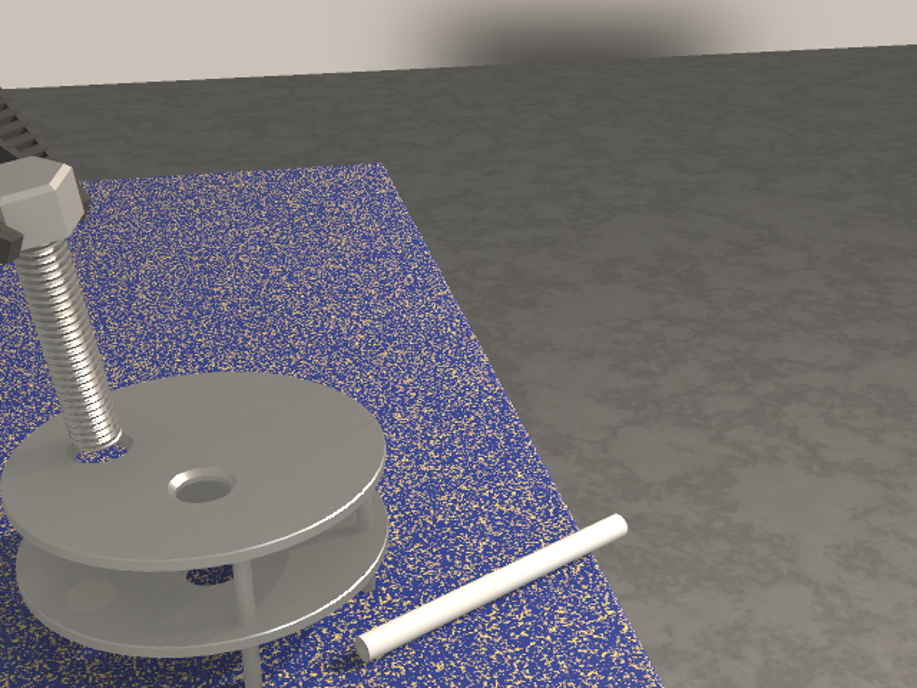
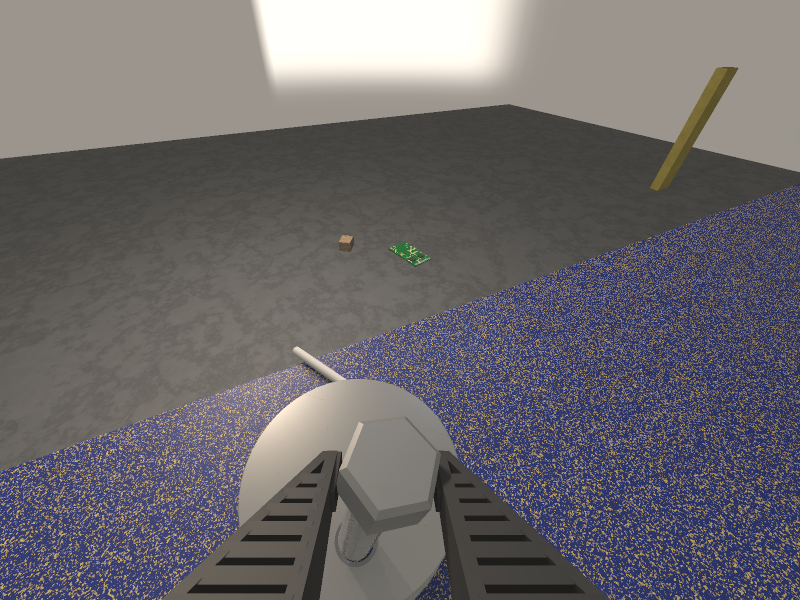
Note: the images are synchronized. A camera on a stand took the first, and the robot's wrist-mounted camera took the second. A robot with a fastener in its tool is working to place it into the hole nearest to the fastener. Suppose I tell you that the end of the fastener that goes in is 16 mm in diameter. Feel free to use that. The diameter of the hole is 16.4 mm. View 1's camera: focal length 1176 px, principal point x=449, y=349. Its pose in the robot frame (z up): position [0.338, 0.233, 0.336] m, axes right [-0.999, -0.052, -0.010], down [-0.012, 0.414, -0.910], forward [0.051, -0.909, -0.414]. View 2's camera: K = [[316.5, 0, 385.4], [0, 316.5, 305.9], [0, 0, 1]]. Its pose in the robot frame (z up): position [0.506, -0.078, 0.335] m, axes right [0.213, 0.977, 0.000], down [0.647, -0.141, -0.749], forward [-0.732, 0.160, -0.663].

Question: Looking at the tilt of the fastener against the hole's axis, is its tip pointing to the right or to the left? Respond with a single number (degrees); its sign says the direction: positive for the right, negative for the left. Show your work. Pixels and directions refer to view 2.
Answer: Tip at x=355, y=539
50 mm back along its center line: x=371, y=505
If it were straight, that would be at x=346, y=502
The difference has a component of 25.3 px to the right
At about 2.85 px/mm, that's 25.3 / 2.85 = 8.9 mm
Its top leans asin(8.9 / 50) = 10° that way, so its tip points to the left
=> -10
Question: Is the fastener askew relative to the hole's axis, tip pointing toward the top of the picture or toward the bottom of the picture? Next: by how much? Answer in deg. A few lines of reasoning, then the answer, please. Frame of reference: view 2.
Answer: Tip at x=355, y=539
50 mm back along its center line: x=371, y=505
If it were straight, that would be at x=346, y=502
The difference has a component of 2.7 px toward the bottom of the picture
At about 3.23 px/mm, that's 2.7 / 3.23 = 0.8 mm
Its top leans asin(0.8 / 50) = 1° that way, so its tip points toward the top of the picture
=> Up, 1 deg
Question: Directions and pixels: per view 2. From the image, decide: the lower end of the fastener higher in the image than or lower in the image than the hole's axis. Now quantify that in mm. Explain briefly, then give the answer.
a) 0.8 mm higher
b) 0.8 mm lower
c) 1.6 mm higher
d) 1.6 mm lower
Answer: Tip at x=355, y=539, hole at x=356, y=539
Gap along the axis ≈ 3.0 mm
Pushed straight in, it lands at x=355, y=541
Its miss has a component of 2.0 px toward the bottom of the picture
Scale that way ≈ 2.63 px/mm
Offset = 2.0 / 2.63 = 0.8 mm
=> b
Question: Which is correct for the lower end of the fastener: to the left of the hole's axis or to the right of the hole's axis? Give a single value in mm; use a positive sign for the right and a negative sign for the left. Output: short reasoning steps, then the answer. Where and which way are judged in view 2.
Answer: Tip at x=355, y=539, hole at x=356, y=539
Gap along the axis ≈ 3.0 mm
Pushed straight in, it lands at x=355, y=541
Its miss has a component of 1.0 px to the left
Scale that way ≈ 2.16 px/mm
Offset = 1.0 / 2.16 = 0.5 mm
=> -0.5
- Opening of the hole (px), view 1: x=100, y=446
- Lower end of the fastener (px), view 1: x=97, y=437
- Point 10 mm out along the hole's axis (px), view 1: x=96, y=418
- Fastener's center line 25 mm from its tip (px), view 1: x=77, y=372
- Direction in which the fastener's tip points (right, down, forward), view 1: [0.07, 0.83, 0.56]
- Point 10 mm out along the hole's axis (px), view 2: x=355, y=533
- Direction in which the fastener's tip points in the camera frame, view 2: [-0.18, 0.73, 0.66]
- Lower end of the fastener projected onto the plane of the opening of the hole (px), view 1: x=98, y=445
